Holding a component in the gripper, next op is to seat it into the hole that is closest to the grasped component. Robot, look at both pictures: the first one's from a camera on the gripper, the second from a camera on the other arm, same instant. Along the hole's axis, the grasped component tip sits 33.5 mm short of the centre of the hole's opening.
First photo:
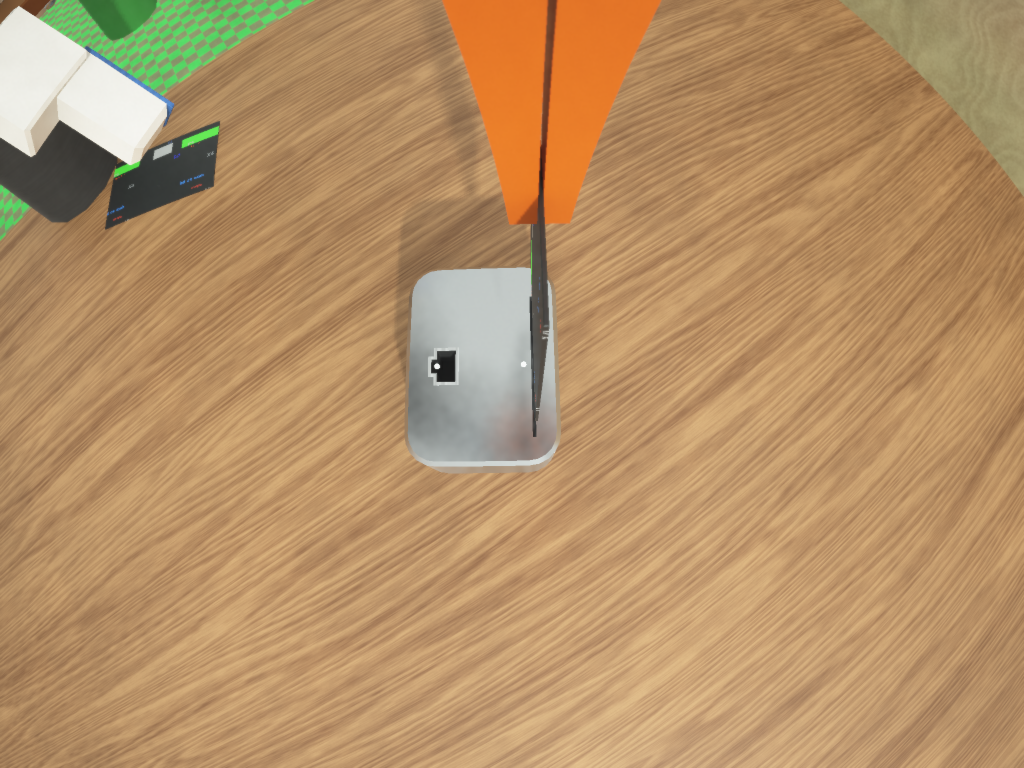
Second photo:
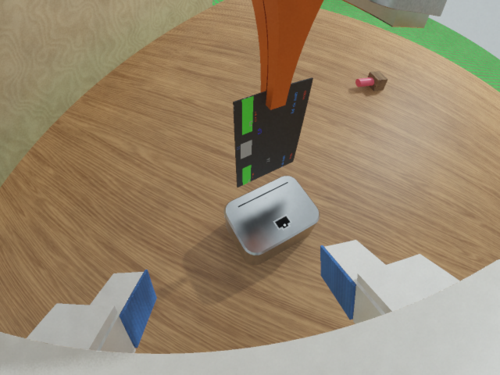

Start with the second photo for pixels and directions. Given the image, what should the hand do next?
It's lined up and straight, so push it straight in.
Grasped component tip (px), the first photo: (534, 335)
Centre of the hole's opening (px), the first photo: (532, 364)
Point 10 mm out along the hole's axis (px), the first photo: (533, 356)
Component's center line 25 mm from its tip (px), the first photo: (535, 306)
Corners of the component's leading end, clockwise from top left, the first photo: (530, 262), (533, 262), (537, 416), (534, 416)
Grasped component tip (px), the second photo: (266, 173)
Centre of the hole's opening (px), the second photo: (263, 194)
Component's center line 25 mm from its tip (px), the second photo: (268, 154)
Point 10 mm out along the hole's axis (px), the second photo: (264, 188)
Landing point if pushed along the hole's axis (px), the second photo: (263, 194)
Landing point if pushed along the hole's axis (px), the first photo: (532, 364)
